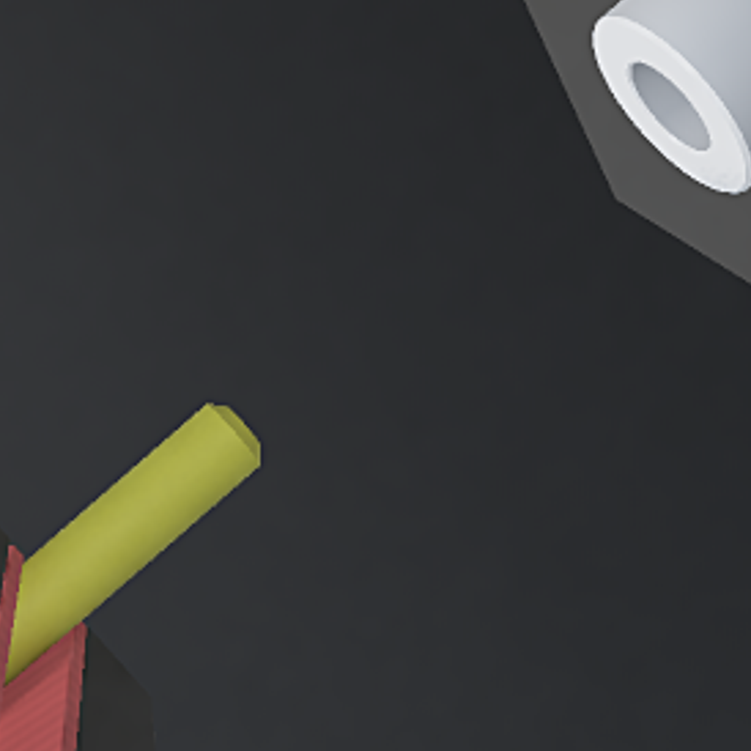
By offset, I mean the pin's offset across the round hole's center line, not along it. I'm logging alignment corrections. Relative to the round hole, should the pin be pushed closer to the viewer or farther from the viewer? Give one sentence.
It should be pushed closer to the viewer.
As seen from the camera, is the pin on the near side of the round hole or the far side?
far
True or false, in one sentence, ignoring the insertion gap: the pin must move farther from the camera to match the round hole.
False, it must not move farther from the camera.
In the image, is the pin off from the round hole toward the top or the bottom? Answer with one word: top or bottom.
top
